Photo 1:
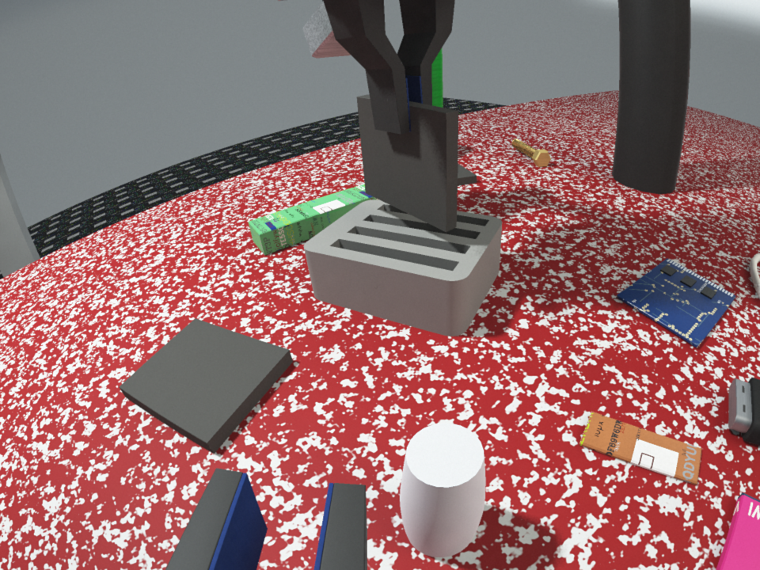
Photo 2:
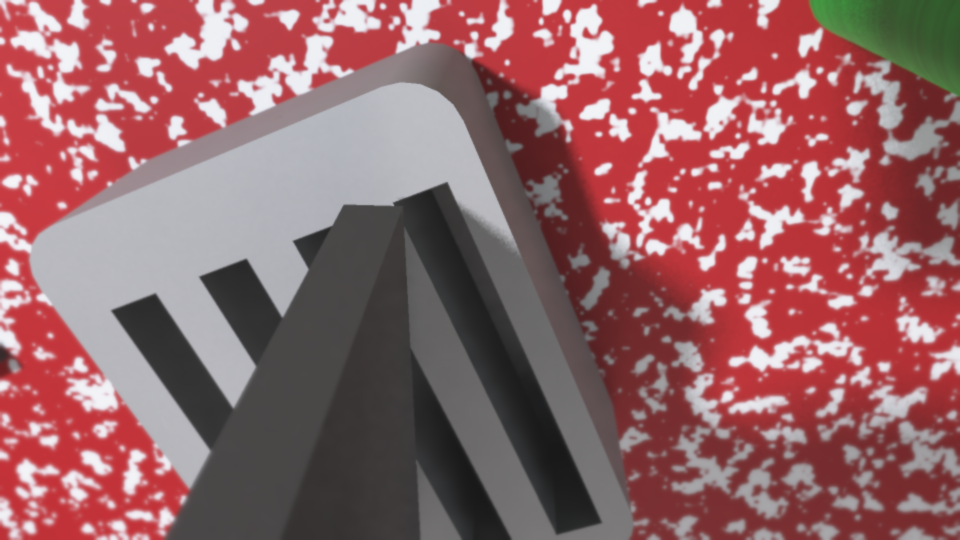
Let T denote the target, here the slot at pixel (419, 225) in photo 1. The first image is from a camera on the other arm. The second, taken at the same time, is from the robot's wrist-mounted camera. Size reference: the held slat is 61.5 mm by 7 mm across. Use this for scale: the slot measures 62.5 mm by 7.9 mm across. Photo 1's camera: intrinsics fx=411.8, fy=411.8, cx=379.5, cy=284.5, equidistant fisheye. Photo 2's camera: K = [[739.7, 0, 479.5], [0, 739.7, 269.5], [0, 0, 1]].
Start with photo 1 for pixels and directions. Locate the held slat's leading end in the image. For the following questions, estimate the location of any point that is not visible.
(406, 208)
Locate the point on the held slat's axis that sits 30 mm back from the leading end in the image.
(404, 151)
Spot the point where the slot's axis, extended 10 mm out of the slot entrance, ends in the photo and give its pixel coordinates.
(418, 207)
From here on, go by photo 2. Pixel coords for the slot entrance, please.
(415, 408)
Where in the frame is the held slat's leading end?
(388, 409)
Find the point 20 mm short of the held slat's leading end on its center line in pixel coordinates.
(359, 525)
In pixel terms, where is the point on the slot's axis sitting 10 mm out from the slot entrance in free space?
(405, 452)
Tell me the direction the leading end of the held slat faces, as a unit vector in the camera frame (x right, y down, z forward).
[0.06, -0.49, 0.87]
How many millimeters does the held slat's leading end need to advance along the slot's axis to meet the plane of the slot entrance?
8.4 mm
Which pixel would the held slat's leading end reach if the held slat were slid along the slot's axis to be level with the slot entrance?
(398, 375)
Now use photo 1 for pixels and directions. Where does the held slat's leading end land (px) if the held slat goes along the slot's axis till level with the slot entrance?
(407, 223)
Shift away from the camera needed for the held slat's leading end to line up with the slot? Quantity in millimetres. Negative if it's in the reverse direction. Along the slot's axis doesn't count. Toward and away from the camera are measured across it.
-3.1
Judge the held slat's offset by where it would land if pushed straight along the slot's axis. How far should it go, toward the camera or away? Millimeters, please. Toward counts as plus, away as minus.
+3.1 mm
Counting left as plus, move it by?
-5.6 mm
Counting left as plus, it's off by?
5.6 mm
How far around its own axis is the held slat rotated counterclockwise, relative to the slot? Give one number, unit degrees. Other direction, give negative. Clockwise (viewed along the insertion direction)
-23
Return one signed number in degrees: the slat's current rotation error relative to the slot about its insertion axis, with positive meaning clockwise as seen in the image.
23
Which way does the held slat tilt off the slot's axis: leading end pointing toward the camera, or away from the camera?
Away
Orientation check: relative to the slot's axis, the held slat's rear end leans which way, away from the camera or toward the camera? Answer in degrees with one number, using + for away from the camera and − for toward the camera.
-3
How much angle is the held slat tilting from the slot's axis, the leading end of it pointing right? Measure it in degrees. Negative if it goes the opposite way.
-2
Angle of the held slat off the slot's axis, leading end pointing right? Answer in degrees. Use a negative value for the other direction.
-2
